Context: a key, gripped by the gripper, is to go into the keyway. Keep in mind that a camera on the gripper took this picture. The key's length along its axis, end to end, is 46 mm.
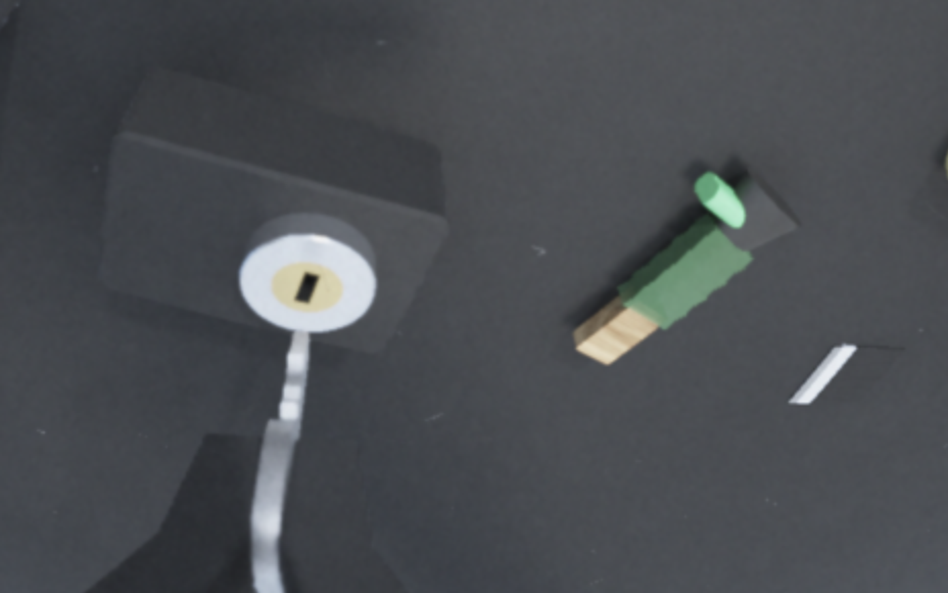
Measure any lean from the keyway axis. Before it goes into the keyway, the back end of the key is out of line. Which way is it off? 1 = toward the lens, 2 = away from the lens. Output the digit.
2
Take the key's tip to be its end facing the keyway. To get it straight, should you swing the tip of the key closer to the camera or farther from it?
farther
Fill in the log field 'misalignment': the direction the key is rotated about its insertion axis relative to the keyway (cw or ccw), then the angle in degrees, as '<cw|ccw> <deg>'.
ccw 16.7
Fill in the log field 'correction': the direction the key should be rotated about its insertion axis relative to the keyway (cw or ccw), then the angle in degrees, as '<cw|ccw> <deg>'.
cw 16.7
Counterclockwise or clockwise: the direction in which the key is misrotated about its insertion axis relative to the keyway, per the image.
counterclockwise
